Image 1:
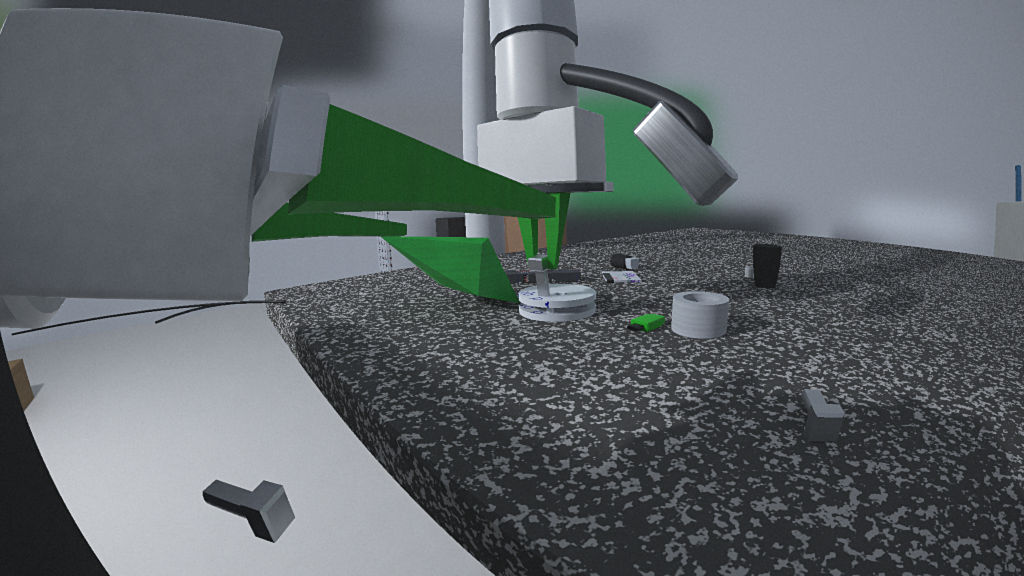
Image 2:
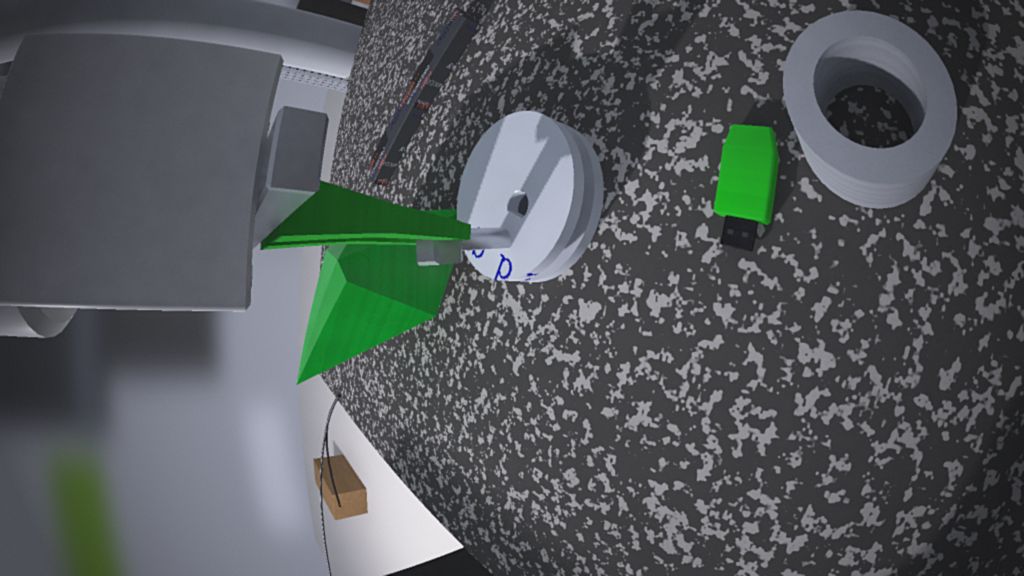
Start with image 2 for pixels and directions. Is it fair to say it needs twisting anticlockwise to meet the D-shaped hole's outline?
No
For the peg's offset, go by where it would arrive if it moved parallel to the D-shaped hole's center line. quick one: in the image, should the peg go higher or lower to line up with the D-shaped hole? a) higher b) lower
a
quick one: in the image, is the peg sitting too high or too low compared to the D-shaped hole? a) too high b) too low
b
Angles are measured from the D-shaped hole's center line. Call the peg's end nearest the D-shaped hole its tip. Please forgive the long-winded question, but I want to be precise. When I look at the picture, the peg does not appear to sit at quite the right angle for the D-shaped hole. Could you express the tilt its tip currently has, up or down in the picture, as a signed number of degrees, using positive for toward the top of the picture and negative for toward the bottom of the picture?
+7°
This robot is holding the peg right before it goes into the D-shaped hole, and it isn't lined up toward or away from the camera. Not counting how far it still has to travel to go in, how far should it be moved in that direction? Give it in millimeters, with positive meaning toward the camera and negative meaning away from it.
+3.6 mm
